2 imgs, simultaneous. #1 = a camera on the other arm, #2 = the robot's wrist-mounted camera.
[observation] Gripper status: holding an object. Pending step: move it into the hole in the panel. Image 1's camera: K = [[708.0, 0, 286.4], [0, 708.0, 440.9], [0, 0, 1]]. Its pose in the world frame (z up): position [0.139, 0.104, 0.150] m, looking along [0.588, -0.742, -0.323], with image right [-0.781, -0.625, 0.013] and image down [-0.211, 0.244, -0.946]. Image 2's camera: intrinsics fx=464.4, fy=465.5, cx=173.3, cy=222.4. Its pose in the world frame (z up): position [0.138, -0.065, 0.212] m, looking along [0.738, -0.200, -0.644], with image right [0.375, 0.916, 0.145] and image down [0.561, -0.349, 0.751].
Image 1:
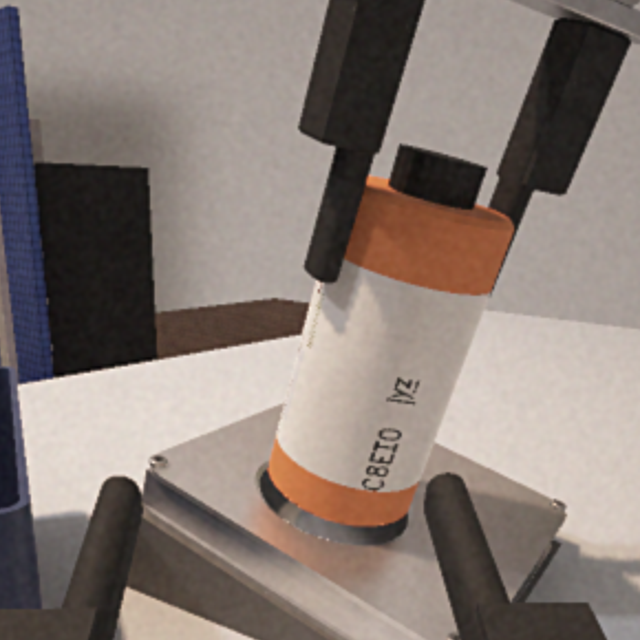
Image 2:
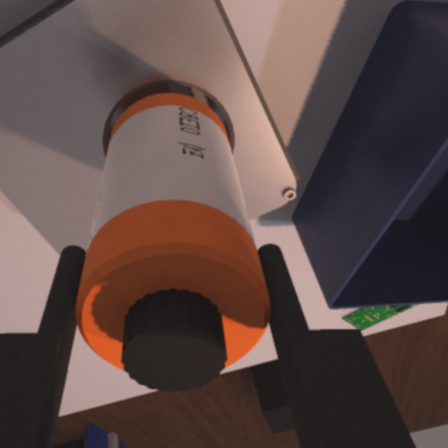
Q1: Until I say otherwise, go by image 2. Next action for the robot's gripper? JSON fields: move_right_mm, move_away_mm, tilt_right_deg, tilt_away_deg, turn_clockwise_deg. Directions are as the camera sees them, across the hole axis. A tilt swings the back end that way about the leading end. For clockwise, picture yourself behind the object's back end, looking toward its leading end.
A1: {"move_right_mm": 0.0, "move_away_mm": 0.2, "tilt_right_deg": 0, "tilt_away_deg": 0, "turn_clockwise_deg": 0}
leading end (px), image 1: [338, 486]
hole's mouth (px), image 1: [335, 495]
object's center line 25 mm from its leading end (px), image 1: [357, 427]
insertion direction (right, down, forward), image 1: [-0.23, 0.86, 0.45]
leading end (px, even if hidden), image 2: [169, 148]
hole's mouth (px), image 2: [168, 145]
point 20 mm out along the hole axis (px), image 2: [169, 166]
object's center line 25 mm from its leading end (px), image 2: [169, 176]
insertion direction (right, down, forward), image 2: [-0.02, -0.59, 0.81]
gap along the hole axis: 4.2 mm
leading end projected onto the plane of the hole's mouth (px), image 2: [168, 144]
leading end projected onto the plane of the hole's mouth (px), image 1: [335, 495]
